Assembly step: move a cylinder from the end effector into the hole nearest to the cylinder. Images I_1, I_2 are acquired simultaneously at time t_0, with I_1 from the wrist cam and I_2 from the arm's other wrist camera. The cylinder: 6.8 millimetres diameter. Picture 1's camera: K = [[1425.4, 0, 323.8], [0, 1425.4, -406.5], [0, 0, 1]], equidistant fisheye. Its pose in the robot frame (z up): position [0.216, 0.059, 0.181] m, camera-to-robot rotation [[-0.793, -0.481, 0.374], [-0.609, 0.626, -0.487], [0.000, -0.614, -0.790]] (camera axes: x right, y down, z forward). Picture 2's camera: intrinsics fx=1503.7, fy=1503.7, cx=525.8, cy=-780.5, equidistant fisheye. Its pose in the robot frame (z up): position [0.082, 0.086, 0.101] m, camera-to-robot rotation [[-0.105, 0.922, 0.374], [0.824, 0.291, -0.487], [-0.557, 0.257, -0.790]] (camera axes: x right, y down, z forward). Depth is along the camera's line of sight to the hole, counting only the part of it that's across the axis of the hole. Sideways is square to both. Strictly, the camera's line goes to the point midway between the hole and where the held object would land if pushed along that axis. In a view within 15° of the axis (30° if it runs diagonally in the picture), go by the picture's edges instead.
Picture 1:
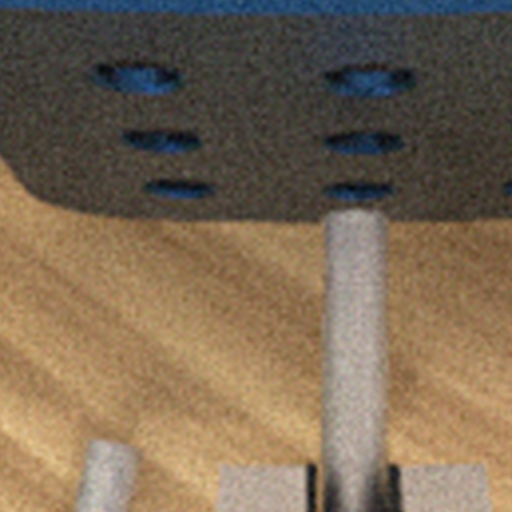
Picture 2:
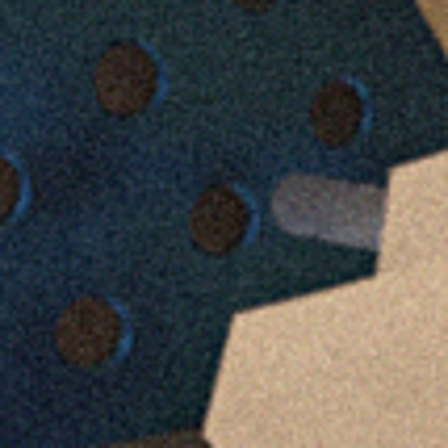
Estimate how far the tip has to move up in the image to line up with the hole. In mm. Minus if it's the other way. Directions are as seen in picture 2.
-4.2

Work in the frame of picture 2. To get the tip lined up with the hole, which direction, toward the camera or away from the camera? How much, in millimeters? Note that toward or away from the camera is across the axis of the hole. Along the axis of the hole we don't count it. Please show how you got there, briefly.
Picture 2: tip at [296, 203], hole at [224, 221]
Picture 1: tip at [357, 216], hole at [363, 143]
Let g be the gap along the axis, d the offset away from picture 2's camera, and s the offset downward in picture 2
s ≈ -4.2 mm
In picture 2 it looks 7.0 mm out along the axis: 0.59 g + 0.81 d + 0.02 s = 7.0
In picture 1 it looks 7.8 mm out along the axis: 0.96 g + 0.16 d - 0.22 s = 7.8
Solving: g = 6.5 mm, d = 4.0 mm
Answer: toward, 4.0 mm
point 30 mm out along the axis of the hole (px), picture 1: [366, 433]
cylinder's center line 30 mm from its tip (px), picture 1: [353, 500]
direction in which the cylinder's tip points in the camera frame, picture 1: [0.02, -0.82, 0.58]
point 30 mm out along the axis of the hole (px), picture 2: [405, 267]
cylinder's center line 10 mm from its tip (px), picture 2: [358, 215]
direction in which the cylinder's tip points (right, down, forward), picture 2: [-0.75, 0.33, 0.58]
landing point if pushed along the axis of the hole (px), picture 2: [260, 194]
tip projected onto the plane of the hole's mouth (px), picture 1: [356, 157]
